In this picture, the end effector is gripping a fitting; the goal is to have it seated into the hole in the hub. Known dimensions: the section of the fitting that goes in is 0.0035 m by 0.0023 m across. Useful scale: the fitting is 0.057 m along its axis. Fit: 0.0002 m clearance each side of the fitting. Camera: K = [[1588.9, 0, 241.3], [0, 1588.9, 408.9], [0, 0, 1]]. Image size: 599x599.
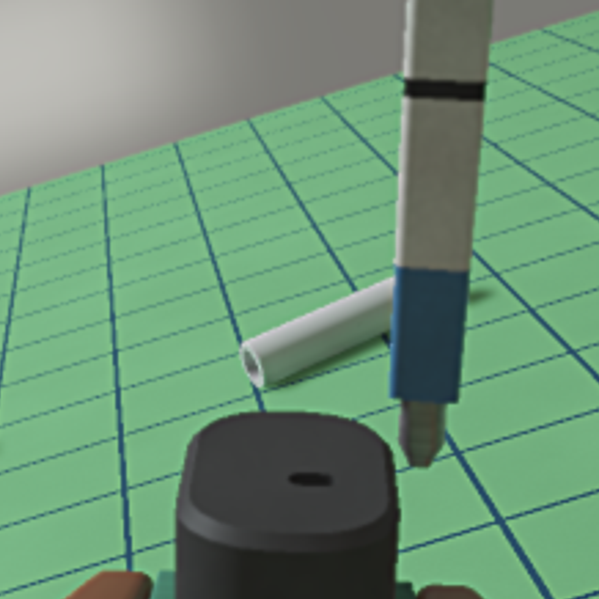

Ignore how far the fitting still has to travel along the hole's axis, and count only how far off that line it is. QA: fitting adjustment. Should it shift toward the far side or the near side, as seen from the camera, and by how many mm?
Far side, 2 mm
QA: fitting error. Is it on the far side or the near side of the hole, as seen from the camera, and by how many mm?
Near side, 2 mm
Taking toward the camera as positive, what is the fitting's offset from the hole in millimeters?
2 mm
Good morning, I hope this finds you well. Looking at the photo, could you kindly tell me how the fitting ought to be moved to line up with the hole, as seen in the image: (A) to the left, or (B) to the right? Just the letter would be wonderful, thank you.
A
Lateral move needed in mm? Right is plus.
-8 mm
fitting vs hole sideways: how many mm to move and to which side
8 mm, left
